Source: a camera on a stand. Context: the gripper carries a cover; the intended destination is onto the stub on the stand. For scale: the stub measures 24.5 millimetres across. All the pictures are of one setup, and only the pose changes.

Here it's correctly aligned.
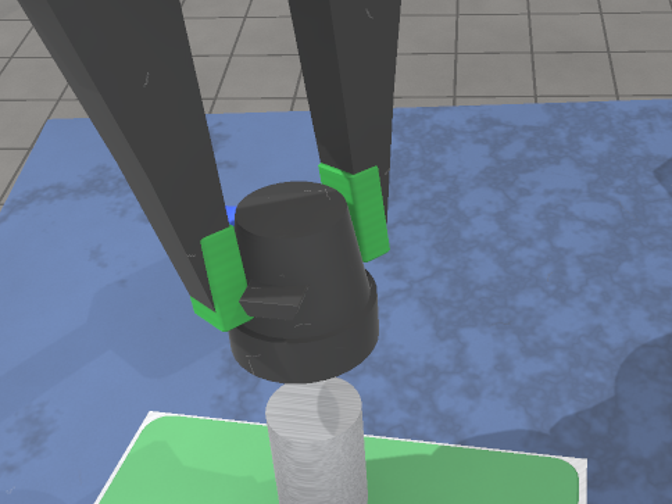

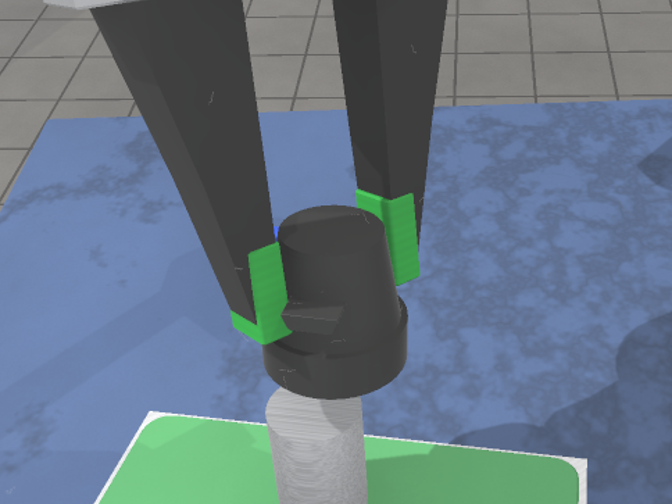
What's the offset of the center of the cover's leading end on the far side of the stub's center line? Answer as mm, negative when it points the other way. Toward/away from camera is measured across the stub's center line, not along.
2

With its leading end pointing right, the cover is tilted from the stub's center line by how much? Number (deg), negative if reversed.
-3
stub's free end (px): (313, 407)
